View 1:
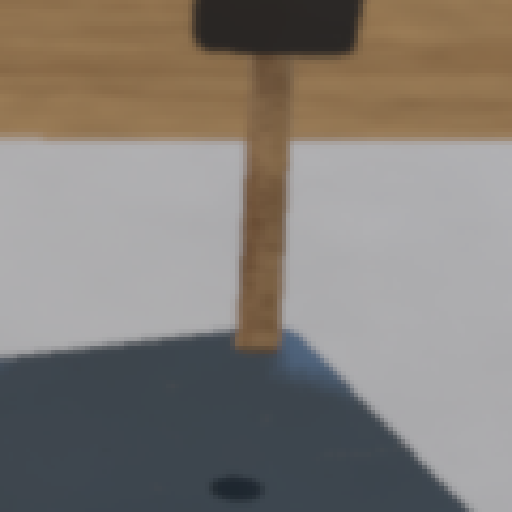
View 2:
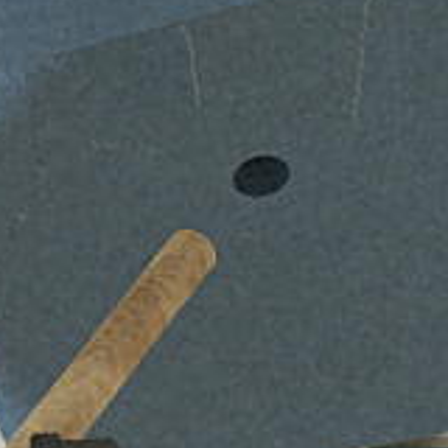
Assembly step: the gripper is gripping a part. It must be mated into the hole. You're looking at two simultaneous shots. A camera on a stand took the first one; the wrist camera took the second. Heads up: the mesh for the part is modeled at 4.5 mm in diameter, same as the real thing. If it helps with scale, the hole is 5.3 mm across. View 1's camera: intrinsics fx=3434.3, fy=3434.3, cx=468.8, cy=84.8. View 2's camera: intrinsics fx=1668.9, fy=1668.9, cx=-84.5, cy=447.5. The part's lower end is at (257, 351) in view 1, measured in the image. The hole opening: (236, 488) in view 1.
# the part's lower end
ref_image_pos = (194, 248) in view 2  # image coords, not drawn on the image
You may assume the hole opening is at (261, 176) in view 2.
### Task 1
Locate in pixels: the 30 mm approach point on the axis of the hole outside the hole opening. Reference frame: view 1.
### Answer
(258, 209)
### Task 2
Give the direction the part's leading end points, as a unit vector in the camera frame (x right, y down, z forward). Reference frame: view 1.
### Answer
[-0.04, 0.97, -0.22]
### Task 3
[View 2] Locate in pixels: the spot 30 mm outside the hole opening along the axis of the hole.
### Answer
(310, 424)
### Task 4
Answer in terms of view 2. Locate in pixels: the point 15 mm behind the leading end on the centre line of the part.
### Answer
(114, 350)
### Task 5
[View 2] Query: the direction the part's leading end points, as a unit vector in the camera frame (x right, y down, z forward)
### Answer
[0.54, -0.64, 0.54]
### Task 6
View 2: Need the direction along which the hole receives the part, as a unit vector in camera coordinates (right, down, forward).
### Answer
[-0.01, -0.79, 0.61]
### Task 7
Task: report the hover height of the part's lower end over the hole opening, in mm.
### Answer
11.3
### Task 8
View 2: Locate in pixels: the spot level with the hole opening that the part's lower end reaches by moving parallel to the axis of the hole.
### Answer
(180, 162)
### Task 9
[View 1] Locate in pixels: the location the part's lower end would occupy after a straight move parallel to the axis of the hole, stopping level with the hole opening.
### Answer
(249, 452)
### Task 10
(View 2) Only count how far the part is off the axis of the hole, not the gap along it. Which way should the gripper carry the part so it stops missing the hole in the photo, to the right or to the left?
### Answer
It should carry it to the right.
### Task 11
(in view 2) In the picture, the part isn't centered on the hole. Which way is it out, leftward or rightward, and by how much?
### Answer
Leftward, 7.1 mm
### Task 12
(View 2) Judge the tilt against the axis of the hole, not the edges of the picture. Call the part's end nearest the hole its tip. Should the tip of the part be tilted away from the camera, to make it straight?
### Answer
No
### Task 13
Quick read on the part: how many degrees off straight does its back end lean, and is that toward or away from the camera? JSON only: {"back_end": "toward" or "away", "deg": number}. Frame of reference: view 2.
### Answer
{"back_end": "toward", "deg": 12}
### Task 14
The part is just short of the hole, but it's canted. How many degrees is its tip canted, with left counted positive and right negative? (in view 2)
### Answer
-31°
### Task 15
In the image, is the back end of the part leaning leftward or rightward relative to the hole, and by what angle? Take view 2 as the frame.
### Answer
Leftward, 31°
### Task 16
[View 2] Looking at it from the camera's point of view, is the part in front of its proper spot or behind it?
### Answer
front
